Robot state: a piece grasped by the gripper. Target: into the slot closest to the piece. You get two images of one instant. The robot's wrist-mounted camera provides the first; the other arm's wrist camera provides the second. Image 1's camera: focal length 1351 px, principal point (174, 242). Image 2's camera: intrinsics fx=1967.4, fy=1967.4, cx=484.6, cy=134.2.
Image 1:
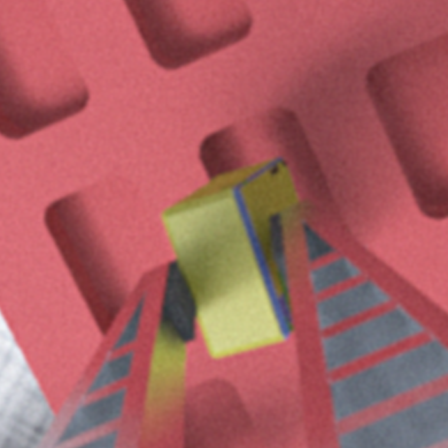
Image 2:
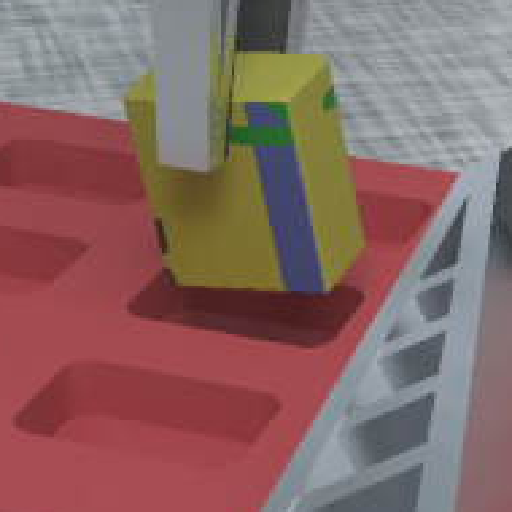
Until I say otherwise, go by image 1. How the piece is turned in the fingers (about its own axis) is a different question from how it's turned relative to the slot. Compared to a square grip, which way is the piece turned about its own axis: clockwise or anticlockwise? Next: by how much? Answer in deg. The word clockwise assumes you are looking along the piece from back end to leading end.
clockwise, 6°

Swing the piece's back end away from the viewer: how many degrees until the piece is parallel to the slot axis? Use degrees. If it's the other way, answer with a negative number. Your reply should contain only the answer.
4

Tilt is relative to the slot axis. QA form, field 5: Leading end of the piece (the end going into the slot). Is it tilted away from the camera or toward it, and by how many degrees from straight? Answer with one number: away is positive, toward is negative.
4°

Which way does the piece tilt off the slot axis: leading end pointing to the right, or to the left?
right

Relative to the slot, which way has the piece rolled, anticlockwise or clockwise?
clockwise

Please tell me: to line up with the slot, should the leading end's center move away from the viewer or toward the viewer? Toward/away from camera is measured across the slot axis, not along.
toward

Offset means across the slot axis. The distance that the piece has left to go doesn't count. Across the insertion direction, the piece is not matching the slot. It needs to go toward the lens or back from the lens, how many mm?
Toward the lens, 3.3 mm.
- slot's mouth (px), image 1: (275, 197)
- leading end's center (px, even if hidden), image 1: (272, 232)
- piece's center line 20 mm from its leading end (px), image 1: (231, 268)
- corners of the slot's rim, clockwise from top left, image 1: (190, 141), (290, 99), (359, 252), (261, 290)
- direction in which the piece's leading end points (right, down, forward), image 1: [0.32, -0.23, 0.92]
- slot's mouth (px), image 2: (246, 301)
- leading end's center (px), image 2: (268, 270)
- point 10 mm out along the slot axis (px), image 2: (246, 219)
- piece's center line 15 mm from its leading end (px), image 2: (240, 146)
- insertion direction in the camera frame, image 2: [-0.04, 0.92, 0.38]
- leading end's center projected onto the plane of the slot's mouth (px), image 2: (268, 311)
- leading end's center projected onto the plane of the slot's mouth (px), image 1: (275, 220)
